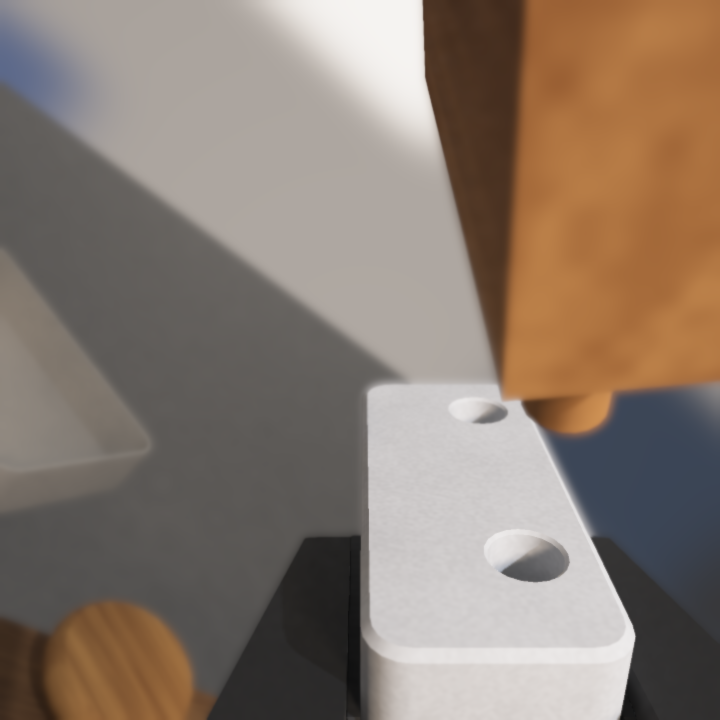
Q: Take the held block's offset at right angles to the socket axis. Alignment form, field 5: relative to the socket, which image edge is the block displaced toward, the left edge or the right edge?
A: Right edge
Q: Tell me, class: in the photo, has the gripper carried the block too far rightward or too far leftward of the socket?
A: It has carried it too far rightward.
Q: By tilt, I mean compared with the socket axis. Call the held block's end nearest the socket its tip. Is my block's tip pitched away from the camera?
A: Yes.
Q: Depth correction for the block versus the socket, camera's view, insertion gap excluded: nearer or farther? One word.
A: farther
